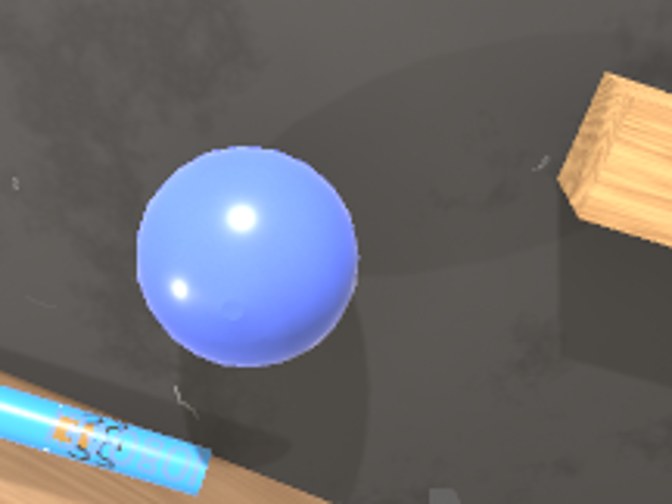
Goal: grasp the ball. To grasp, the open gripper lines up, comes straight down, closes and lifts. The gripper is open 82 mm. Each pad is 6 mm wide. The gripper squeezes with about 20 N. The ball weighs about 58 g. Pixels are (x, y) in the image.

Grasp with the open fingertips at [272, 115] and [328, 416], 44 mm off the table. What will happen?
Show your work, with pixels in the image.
Way in: clear.
The fingers overlap it by 10 mm from their tips.
They meet a corner or a slope.
That's too steep for friction to hold.
Answer: It slips out of the fingers as they lift.
